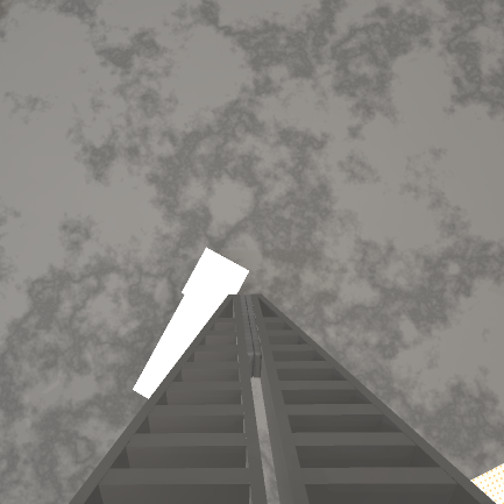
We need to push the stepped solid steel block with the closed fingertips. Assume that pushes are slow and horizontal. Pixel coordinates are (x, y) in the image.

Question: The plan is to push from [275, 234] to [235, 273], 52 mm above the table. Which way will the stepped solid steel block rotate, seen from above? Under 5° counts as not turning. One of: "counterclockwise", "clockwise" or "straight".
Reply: straight
